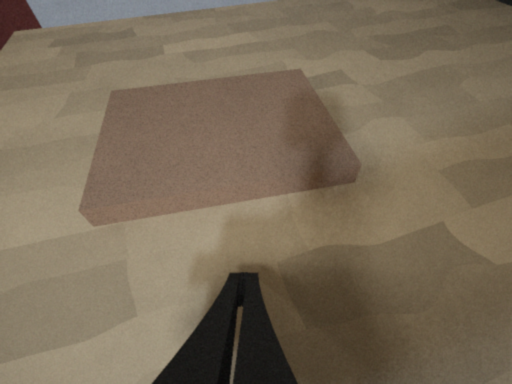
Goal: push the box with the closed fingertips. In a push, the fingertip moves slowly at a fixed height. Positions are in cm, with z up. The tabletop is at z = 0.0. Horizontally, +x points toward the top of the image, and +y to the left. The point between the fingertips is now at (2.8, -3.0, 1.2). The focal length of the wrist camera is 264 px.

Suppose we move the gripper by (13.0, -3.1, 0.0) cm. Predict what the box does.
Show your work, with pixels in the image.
The push goes from (244, 276) to (283, 132).
In the image, it goes mostly up.
The center of mass is at (218, 131).
The push's line passes right of the center of mass.
Pushing up, right of the center of mass, turns it counterclockwise.
Answer: It slides, and turns counterclockwise by about 25° (seen from above).

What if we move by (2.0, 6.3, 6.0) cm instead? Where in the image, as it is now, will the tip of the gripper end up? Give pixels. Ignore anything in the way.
(99, 184)

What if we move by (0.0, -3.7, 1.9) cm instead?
(313, 262)

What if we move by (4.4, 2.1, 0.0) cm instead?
(215, 213)

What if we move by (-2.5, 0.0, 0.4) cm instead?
(242, 322)

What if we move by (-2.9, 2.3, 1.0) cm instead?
(193, 327)

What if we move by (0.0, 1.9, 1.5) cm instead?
(207, 266)
